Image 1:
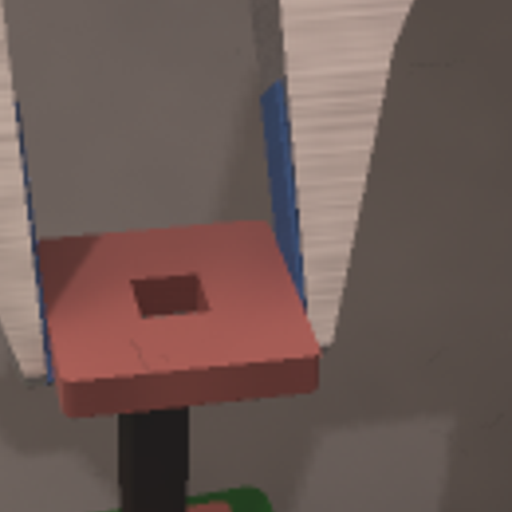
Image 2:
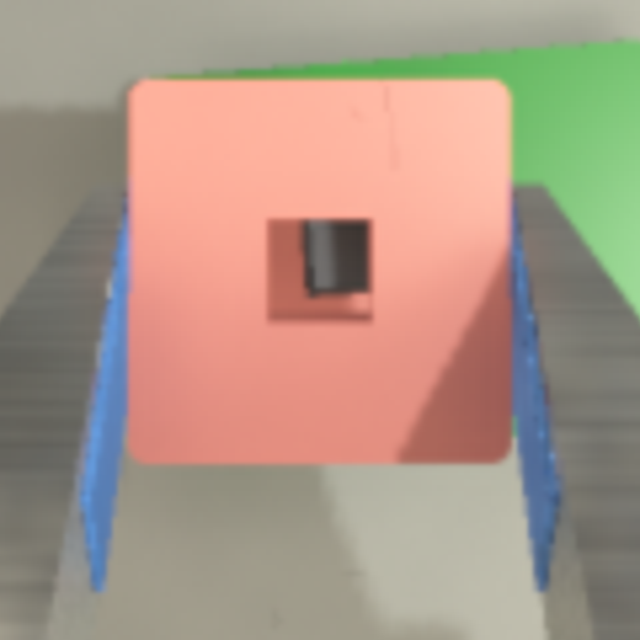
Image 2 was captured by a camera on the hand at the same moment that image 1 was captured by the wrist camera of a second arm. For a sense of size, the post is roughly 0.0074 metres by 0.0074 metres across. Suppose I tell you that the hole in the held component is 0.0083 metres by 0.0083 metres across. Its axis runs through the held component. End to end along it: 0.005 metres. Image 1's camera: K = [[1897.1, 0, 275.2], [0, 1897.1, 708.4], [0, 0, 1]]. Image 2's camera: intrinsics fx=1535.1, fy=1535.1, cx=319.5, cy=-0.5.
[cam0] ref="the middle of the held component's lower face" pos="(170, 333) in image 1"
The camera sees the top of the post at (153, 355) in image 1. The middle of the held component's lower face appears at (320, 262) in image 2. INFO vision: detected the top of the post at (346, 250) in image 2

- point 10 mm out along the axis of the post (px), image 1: (153, 291)
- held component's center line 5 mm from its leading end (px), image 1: (170, 298)
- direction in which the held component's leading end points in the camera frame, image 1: [-0.03, 0.70, 0.71]
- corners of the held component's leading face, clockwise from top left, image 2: (138, 79), (501, 79), (503, 446), (136, 446)
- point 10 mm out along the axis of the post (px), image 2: (348, 249)
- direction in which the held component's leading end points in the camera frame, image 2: [0.00, 0.04, 1.00]
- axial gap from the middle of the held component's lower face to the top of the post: 2 mm
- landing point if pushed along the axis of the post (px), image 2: (320, 262)
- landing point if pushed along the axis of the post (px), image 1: (170, 348)
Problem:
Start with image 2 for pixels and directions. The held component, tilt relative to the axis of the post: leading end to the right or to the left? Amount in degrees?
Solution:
0°
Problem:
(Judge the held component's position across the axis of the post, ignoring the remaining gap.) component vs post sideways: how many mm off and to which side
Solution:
2 mm, left
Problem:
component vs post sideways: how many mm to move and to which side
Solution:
2 mm, right
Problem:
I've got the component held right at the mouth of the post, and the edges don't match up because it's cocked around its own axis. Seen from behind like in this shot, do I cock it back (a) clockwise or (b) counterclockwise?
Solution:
b
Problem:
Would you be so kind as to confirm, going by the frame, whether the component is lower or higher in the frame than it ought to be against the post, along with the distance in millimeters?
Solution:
Lower, 1 mm
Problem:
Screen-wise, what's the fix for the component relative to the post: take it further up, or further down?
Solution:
Take it further up on the screen.
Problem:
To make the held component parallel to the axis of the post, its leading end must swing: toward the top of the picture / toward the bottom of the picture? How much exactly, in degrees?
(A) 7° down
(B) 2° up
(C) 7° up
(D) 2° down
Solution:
A
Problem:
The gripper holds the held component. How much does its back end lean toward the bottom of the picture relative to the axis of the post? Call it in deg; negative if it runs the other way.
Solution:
7
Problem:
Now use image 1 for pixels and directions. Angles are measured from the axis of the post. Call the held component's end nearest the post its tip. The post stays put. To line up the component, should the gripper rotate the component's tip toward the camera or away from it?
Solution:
Rotate the tip 7° away from the camera.
